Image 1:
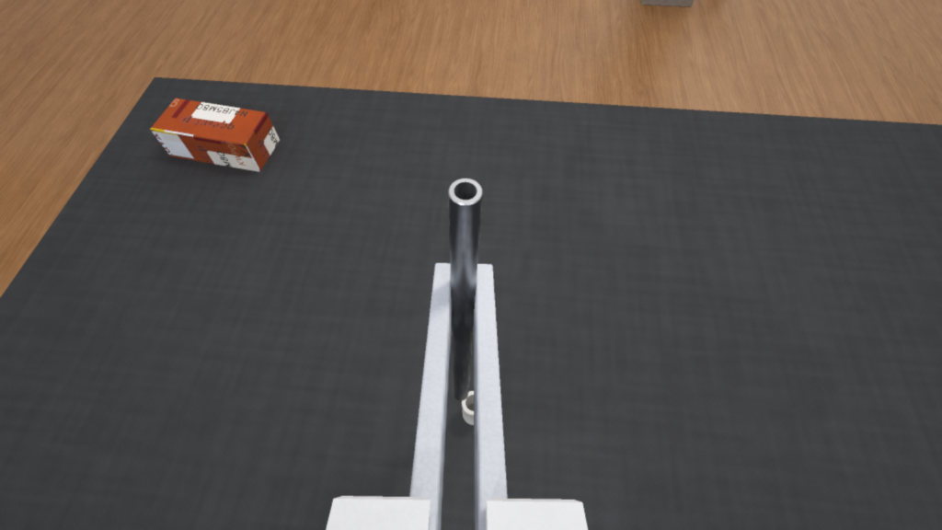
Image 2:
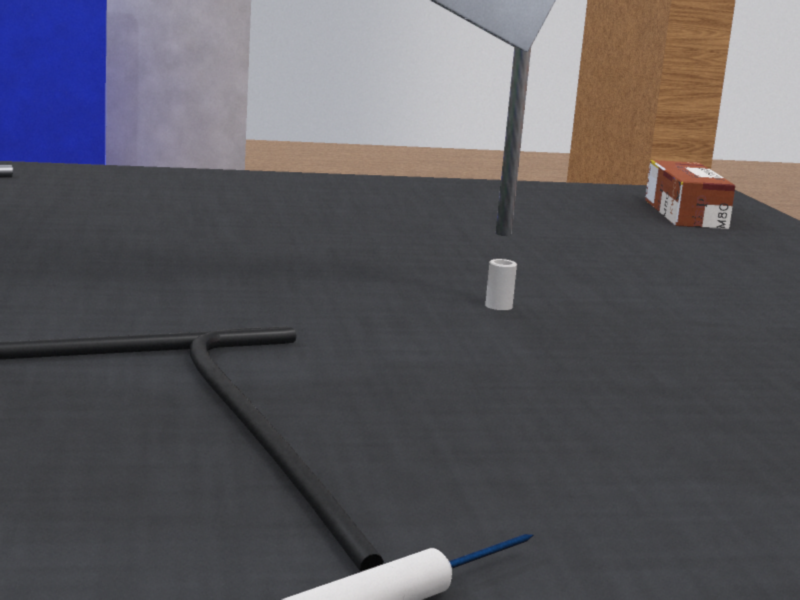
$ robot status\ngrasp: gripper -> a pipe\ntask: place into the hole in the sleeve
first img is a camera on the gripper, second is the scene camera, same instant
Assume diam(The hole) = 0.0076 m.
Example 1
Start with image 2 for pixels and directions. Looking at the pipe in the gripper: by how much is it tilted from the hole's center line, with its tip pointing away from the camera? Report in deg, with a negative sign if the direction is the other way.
2
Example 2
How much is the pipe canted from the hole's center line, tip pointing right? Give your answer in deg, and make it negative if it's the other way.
0
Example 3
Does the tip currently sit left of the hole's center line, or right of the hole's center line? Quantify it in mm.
1.0 mm left
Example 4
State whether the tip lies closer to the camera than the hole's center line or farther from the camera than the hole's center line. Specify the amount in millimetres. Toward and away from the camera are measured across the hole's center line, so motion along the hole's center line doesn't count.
5.7 mm farther
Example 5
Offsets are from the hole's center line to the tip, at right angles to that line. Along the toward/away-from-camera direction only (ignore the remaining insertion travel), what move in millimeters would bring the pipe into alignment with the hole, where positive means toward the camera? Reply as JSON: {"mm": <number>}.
{"mm": 5.7}
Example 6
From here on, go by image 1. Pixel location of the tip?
x=460, y=393
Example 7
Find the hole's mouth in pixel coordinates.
x=473, y=402
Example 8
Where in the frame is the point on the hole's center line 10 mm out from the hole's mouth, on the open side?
x=473, y=396
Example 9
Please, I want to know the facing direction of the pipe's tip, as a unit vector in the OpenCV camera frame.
[-0.02, 0.51, 0.86]
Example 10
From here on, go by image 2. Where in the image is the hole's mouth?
x=503, y=262
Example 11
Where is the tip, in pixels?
x=503, y=233
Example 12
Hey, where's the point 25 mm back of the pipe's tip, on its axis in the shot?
x=509, y=174
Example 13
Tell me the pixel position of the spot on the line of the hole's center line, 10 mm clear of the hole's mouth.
x=505, y=238
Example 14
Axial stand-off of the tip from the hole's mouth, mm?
10.6 mm
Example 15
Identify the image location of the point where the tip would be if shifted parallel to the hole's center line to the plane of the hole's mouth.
x=501, y=258
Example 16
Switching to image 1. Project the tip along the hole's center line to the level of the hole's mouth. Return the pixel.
x=461, y=400
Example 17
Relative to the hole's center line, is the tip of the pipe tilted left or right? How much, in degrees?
2 degrees left
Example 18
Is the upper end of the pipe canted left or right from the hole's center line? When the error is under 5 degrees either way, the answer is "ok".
ok
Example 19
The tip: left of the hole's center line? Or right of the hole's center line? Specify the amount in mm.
5.5 mm left
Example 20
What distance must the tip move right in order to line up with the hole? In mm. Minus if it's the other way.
5.5
